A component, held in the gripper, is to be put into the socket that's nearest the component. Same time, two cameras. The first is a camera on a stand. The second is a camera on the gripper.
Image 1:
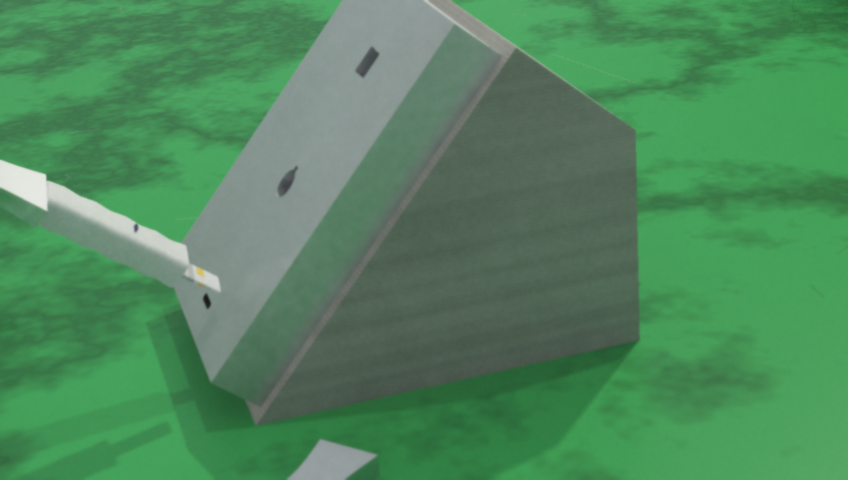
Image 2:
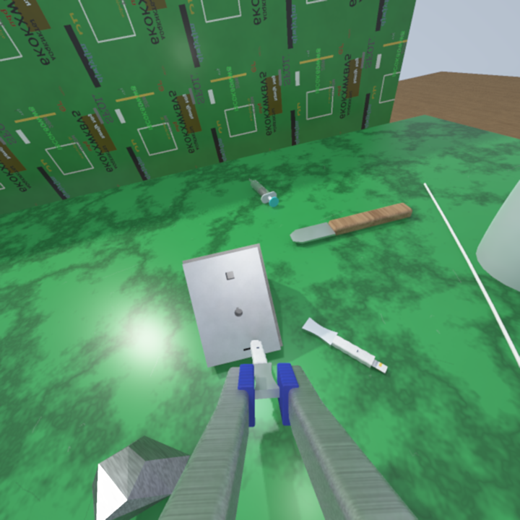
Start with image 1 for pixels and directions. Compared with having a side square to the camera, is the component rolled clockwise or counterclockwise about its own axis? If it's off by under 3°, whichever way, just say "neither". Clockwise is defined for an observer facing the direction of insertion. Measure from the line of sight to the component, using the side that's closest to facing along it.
Clockwise

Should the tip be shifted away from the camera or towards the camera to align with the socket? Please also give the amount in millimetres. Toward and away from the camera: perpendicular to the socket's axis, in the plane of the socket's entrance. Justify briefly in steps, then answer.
Image 1: tip at [218, 285], socket at [206, 301]
Image 2: tip at [255, 340], socket at [247, 349]
Let g be the gap along the axis, d the offset away from image 1's camera, and s the offset downward in image 1
s ≈ -3.4 mm
In image 1 it looks -0.5 mm out along the axis: 0.94 g + 0.35 d = -0.5
In image 2 it looks 5.1 mm across the axis (right is positive): -0.87 d + 0.5 s = 5.1
Solving: g = 2.4 mm, d = -7.8 mm
Final answer: 7.8 mm away

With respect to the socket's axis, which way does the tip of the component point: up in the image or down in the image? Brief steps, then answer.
Tip at [218, 285]
30 mm back along its center line: [67, 213]
If it were straight, that would be at [68, 206]
The difference has a component of 7.1 px down in the image
At about 6.07 px/mm, that's 7.1 / 6.07 = 1.2 mm
Its tail end leans asin(1.2 / 30) = 2° that way, so its tip points up in the image
Final answer: Up

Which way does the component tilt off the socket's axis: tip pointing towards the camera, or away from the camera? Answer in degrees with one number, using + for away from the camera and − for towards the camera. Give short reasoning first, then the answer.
Tip at [218, 285]
30 mm back along its center line: [67, 213]
If it were straight, that would be at [68, 206]
The difference has a component of 2.6 px towards the camera
At about 1.55 px/mm, that's 2.6 / 1.55 = 1.7 mm
Its tail end leans asin(1.7 / 30) = 3° that way, so its tip points away from the camera
Final answer: 3

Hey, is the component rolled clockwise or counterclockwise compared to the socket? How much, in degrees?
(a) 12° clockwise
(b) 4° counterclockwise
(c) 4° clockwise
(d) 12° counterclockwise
a

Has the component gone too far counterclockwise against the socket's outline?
No

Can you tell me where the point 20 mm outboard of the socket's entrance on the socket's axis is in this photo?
[111, 251]

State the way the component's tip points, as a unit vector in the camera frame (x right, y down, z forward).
[0.76, 0.41, 0.50]

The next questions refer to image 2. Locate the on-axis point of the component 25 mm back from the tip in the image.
[259, 357]

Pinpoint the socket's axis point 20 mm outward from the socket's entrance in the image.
[246, 363]

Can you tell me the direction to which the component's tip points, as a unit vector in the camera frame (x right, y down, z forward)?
[-0.11, -0.04, 0.99]

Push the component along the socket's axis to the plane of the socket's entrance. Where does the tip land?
[254, 339]

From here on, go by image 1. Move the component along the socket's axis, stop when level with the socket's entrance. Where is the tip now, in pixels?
[229, 291]

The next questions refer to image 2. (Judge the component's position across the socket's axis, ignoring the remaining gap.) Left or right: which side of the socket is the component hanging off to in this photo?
right

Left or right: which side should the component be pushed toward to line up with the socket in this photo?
left
